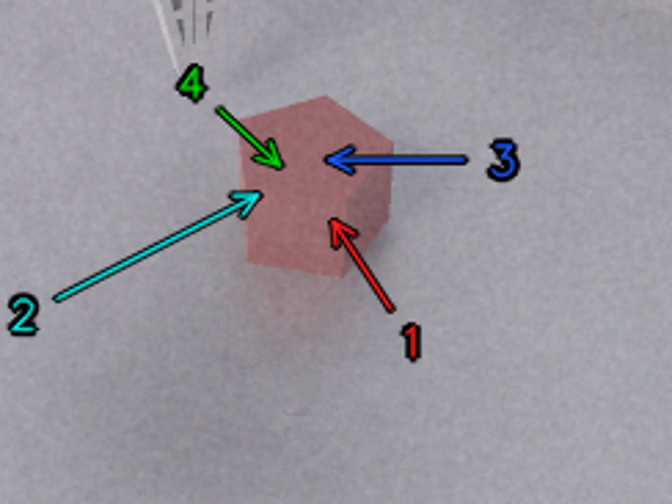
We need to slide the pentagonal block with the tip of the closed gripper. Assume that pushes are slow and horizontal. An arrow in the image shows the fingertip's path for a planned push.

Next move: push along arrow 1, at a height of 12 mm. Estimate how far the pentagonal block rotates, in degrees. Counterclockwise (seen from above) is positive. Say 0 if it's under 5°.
0
